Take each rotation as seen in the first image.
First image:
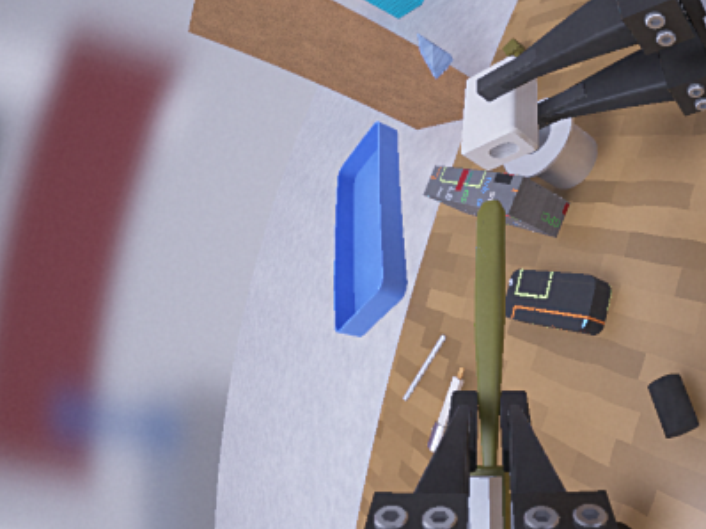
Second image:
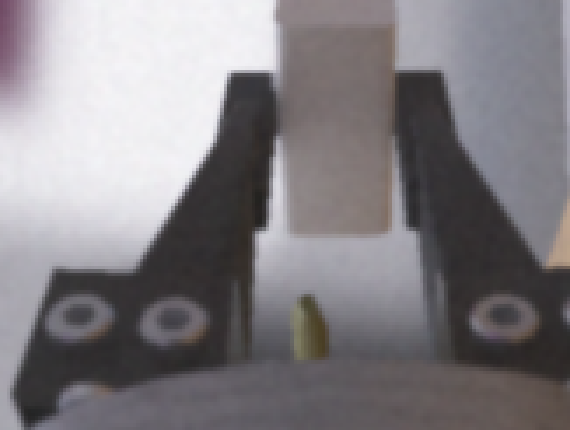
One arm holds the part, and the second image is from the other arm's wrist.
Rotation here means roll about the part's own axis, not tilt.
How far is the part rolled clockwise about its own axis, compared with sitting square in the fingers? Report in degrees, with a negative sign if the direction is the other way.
-24
